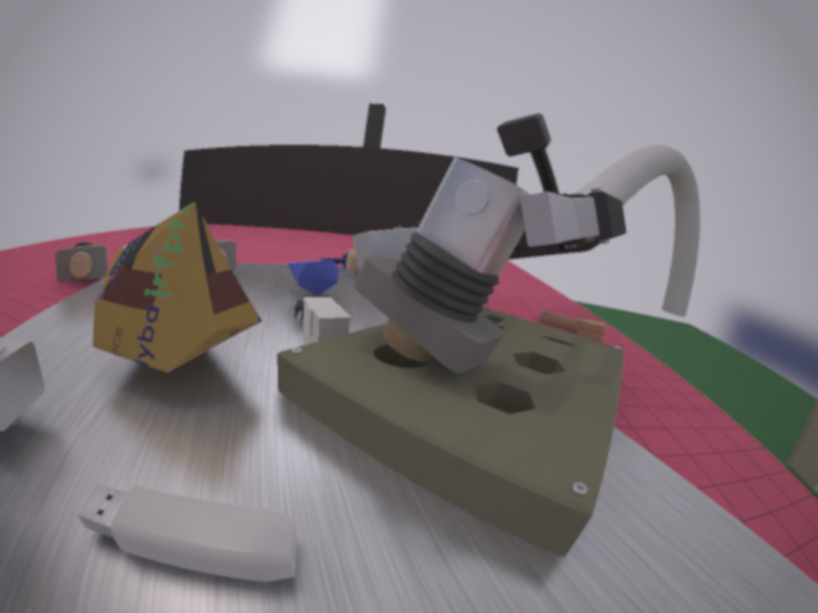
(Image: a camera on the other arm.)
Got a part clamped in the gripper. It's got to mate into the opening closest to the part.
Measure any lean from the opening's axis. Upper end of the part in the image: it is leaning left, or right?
right
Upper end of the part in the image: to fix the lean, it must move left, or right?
left
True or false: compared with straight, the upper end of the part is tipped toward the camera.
True
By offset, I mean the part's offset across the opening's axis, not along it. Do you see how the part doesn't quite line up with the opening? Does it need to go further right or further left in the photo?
It needs to go further left.
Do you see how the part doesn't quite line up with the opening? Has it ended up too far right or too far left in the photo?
It's ended up too far right.
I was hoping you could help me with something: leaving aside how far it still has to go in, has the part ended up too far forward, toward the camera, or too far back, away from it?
back
